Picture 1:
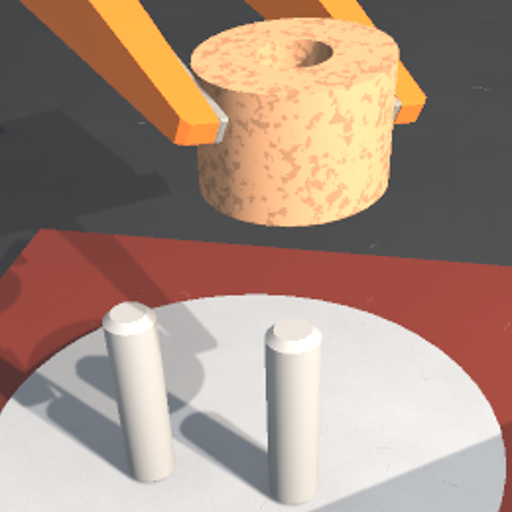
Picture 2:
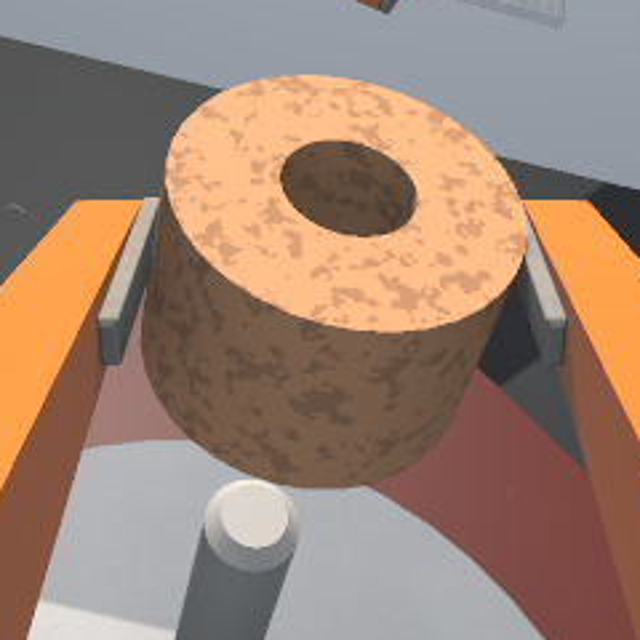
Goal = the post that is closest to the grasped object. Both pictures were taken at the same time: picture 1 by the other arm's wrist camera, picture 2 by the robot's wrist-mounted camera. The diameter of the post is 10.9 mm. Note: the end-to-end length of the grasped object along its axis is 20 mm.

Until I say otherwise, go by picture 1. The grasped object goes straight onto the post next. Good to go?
Yes. It's lined up and straight, so guide it straight on.

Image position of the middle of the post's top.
(292, 329)

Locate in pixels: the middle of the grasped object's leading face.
(292, 180)

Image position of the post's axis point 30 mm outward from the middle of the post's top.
(292, 180)

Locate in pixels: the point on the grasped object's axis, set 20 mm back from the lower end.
(293, 56)

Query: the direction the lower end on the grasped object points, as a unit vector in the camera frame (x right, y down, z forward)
[0.07, 0.71, 0.70]

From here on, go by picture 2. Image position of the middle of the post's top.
(254, 515)

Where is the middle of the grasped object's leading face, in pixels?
(304, 342)

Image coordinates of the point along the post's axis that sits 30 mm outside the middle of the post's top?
(305, 342)

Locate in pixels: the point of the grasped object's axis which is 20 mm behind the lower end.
(348, 189)

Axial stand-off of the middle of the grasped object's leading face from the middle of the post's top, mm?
29.9 mm

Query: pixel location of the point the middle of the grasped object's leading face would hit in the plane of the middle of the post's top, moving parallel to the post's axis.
(253, 515)

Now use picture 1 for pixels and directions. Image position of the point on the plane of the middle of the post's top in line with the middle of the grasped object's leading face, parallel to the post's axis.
(293, 329)

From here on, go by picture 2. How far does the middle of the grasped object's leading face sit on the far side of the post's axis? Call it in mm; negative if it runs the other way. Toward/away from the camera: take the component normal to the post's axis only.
0.0
